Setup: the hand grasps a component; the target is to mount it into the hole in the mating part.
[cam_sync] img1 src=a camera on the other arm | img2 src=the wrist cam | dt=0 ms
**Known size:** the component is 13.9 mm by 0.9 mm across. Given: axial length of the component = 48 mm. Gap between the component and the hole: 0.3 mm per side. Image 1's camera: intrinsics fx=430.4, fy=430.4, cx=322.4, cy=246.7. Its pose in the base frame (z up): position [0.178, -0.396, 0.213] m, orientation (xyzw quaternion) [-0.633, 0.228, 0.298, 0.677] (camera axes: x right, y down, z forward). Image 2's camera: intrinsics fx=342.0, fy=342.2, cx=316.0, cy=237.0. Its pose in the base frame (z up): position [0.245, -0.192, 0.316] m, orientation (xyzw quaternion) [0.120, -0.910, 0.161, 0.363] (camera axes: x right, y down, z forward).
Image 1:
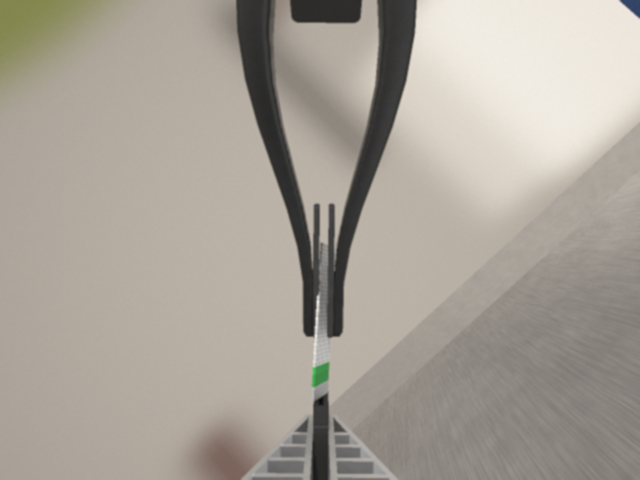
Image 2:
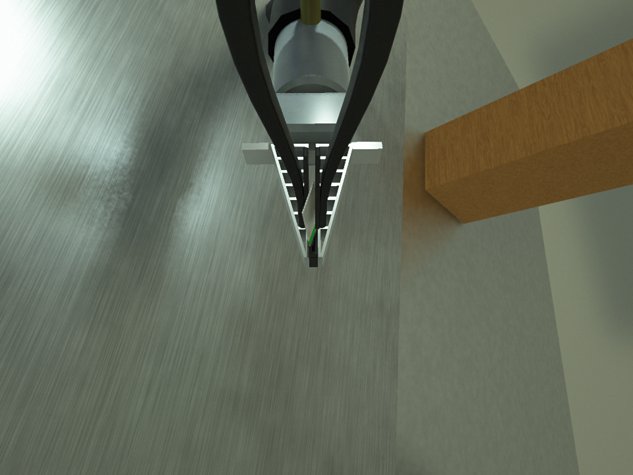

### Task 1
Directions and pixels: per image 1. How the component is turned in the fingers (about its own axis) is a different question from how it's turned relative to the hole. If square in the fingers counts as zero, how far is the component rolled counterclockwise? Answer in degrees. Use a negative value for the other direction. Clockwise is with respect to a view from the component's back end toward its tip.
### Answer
-19

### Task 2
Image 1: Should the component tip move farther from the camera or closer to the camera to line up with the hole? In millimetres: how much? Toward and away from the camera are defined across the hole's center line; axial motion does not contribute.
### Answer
1.9 mm farther

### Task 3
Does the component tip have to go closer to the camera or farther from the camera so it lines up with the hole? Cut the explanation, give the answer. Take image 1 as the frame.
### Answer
farther

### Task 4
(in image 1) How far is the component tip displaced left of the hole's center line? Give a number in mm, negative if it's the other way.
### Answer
0.4

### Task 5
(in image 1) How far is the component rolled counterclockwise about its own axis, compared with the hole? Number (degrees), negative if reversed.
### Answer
-19

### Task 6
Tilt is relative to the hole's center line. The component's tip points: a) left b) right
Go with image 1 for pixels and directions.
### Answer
a

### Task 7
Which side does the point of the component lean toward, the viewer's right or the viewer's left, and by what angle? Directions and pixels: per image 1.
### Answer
The viewer's left, 3°

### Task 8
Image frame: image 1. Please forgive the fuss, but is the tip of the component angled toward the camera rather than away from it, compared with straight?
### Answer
Yes

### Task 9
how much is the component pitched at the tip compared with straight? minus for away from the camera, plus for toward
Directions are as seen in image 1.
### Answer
+5°
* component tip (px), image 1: [319, 396]
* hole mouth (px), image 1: [321, 397]
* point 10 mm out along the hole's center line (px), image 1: [321, 365]
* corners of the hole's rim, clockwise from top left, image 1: [319, 390], [323, 390], [323, 405], [318, 404]
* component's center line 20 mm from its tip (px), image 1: [323, 331]
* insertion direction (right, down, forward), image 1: [-0.01, 1.00, -0.03]
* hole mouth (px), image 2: [313, 238]
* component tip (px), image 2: [314, 233]
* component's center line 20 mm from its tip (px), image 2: [312, 221]
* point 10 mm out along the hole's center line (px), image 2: [313, 230]
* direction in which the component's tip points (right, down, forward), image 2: [0.04, 0.29, 0.96]
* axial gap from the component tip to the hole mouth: 0.9 mm
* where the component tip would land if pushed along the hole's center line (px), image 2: [314, 234]
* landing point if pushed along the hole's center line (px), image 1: [319, 399]

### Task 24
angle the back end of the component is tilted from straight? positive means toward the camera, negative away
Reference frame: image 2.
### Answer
+5°

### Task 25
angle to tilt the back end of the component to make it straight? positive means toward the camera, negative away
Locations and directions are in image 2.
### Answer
-5°
